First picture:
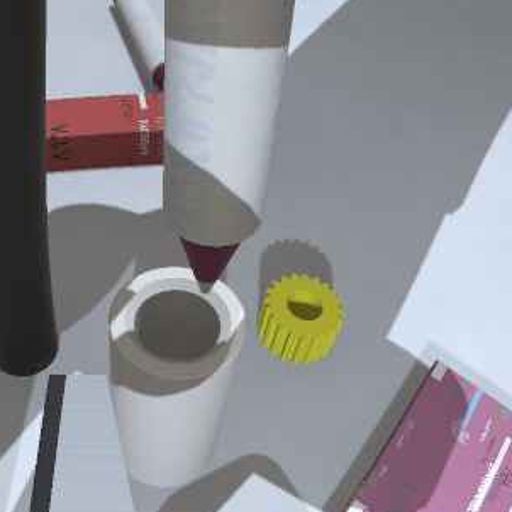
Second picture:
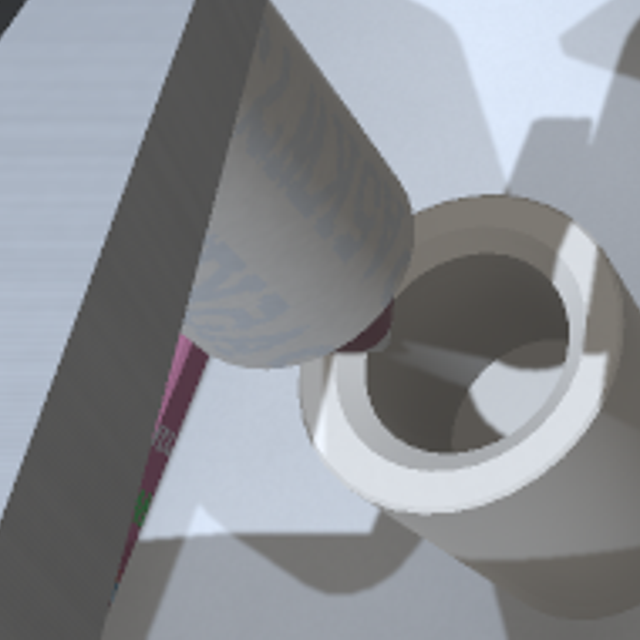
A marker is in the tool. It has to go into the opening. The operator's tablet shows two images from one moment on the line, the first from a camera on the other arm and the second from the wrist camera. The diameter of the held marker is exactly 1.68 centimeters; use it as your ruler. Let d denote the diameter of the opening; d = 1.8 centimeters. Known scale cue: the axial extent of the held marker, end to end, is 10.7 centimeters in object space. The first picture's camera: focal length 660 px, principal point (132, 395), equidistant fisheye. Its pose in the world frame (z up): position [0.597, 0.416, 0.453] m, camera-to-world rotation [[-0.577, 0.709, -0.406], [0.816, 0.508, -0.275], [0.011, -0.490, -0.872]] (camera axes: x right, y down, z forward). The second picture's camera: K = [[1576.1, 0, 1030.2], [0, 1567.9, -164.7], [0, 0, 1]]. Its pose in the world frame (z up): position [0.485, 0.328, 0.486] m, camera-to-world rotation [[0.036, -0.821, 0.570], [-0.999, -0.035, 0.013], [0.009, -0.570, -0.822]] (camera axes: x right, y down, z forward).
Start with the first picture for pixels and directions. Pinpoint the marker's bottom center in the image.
(205, 290)
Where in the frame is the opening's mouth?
(178, 318)
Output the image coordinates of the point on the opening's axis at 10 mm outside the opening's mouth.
(181, 288)
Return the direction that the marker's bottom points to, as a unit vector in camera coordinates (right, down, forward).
[0.03, 0.51, 0.86]
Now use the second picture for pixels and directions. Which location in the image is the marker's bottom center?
(379, 341)
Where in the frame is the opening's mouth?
(462, 343)
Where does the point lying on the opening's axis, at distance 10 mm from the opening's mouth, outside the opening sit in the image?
(427, 307)
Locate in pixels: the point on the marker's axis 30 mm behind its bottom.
(252, 207)
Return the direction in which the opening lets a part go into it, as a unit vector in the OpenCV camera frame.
[-0.01, 0.57, 0.82]
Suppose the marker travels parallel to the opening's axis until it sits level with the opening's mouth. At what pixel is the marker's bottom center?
(413, 373)
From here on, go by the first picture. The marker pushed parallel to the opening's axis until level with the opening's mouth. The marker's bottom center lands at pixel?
(200, 318)
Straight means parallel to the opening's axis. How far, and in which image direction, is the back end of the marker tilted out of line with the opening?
2° to the left
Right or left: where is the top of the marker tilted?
left
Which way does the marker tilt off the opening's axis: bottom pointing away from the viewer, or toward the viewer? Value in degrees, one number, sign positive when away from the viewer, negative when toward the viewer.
-1
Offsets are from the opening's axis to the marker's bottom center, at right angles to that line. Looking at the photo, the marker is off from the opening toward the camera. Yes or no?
No
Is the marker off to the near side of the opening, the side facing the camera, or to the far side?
far
